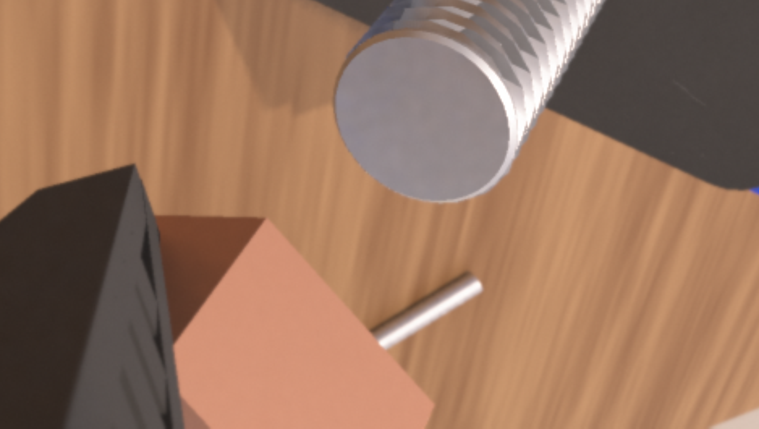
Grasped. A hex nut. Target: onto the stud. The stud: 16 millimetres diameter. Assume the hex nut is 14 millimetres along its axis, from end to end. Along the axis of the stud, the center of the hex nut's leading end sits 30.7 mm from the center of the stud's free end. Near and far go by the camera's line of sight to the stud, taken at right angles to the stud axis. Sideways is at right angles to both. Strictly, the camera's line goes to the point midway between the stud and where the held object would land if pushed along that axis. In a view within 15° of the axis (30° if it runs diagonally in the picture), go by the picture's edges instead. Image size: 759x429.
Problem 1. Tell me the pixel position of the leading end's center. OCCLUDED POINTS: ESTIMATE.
(217, 382)

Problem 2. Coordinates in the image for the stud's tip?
(420, 120)

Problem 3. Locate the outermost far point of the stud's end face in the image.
(377, 180)

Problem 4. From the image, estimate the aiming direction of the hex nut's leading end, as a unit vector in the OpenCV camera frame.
[0.40, -0.46, 0.79]

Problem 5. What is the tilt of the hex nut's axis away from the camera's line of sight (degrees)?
50.3°

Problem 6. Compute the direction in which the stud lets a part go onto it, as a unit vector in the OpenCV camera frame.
[0.40, -0.41, 0.82]

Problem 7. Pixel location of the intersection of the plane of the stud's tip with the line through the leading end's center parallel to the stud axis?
(385, 151)

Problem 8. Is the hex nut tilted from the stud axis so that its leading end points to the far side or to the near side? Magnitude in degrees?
Near side, 3.1°

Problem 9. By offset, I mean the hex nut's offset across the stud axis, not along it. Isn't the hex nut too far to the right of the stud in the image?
No

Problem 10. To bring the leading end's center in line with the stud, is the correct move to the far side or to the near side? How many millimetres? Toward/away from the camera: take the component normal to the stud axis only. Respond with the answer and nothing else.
Near side, 4.4 mm
